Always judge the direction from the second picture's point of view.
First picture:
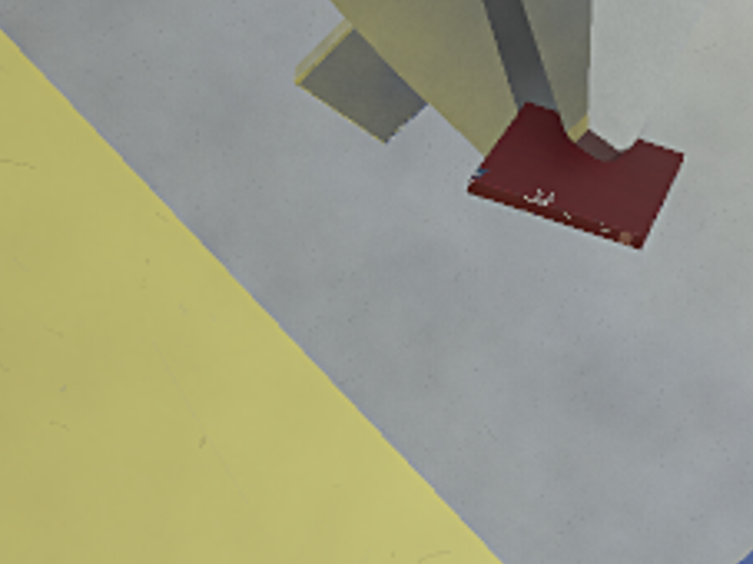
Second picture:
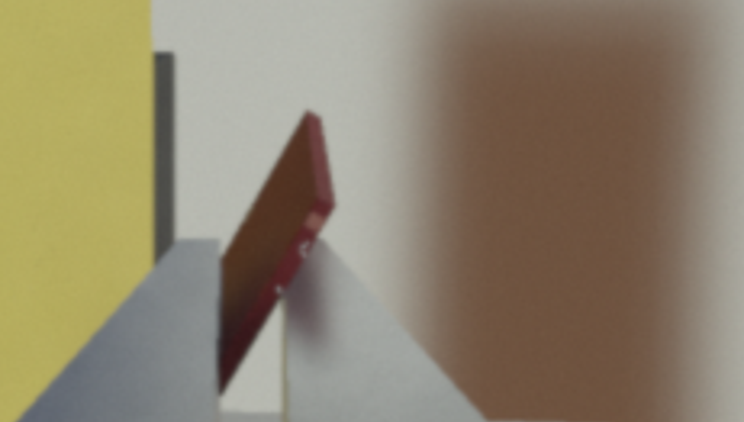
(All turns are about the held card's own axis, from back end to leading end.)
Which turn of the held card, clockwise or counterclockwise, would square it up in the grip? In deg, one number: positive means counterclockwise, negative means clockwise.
28
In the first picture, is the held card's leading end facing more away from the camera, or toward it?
Toward
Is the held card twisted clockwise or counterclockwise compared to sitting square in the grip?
Clockwise
